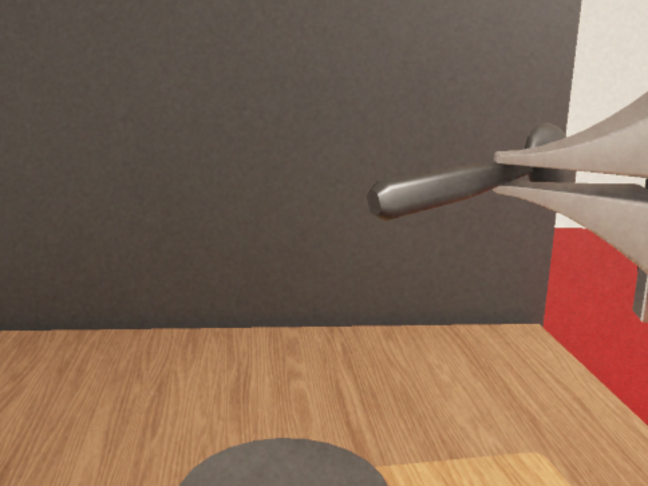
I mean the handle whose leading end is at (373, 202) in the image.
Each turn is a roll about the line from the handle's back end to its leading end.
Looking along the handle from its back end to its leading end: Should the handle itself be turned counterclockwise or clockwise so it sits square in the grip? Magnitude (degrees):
19° counterclockwise
